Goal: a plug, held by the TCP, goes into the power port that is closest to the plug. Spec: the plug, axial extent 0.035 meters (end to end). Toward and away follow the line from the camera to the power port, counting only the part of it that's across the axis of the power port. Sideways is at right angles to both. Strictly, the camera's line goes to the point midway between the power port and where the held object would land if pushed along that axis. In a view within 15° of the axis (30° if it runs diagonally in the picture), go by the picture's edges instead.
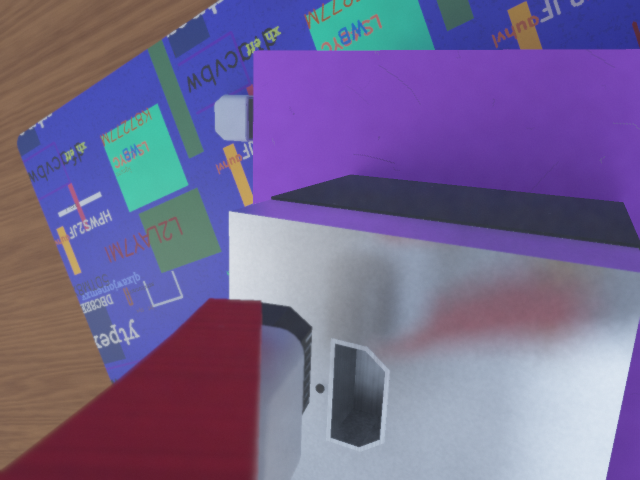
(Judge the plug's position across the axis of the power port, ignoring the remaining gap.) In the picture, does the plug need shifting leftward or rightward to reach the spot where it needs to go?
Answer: It needs shifting rightward.
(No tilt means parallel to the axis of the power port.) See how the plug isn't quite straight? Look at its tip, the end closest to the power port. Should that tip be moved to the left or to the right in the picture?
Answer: Right
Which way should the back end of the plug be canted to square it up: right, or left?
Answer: It should be canted left.
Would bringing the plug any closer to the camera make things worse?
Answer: Yes
